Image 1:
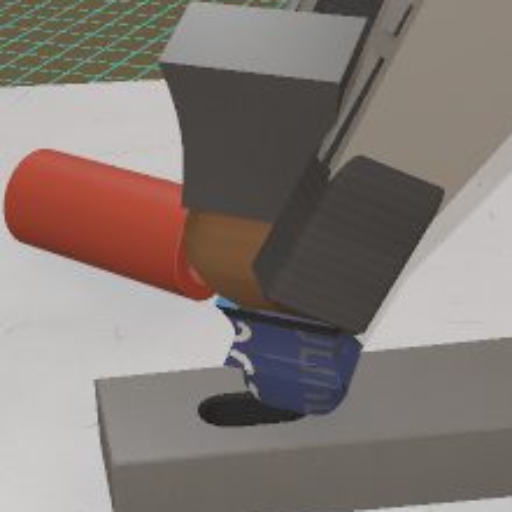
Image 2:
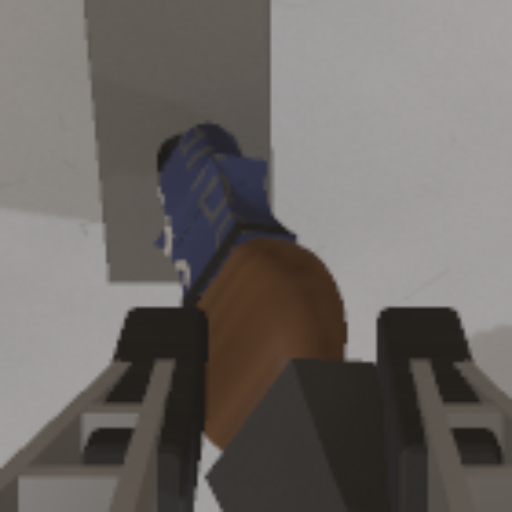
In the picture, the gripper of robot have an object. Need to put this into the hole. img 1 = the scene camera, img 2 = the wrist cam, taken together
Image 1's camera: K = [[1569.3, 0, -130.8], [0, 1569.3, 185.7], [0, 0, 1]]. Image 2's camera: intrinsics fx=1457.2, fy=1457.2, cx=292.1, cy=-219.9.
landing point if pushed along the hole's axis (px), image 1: (297, 405)
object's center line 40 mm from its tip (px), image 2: (302, 456)
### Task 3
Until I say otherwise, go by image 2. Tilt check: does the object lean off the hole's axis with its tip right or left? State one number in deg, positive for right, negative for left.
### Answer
-19
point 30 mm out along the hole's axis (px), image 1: (243, 192)
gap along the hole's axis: 1.6 mm
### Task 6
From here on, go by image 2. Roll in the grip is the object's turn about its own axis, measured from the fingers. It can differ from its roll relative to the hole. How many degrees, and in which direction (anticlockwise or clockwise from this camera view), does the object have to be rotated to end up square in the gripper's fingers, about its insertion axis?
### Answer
30°, anticlockwise
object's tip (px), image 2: (192, 154)
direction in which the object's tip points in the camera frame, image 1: [0.24, 0.72, 0.65]
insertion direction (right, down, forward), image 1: [0.14, 0.91, 0.38]
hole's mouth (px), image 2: (191, 176)
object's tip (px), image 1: (296, 394)
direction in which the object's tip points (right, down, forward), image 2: [-0.33, -0.55, 0.77]
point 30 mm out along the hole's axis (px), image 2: (174, 385)
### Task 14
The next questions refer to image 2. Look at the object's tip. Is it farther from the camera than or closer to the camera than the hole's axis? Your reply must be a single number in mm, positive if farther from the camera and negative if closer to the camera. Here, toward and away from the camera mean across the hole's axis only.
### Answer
-5.3
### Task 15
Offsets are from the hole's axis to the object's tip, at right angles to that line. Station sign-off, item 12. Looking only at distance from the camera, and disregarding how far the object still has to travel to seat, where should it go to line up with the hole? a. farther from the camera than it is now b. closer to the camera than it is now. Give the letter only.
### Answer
a
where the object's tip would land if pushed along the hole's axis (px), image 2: (193, 144)
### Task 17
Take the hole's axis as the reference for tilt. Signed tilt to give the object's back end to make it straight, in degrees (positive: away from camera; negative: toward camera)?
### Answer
-4°
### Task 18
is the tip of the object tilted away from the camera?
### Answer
no
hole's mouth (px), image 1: (254, 407)
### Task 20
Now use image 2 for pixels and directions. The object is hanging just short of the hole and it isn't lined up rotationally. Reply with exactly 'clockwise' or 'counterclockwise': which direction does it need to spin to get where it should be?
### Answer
counterclockwise
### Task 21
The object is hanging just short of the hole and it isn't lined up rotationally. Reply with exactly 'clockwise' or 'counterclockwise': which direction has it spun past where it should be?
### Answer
clockwise
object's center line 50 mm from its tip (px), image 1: (266, 92)
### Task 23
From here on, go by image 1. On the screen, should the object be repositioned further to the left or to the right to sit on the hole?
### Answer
It should be repositioned further to the left.
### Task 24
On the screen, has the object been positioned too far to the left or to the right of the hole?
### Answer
It has been positioned too far to the right.
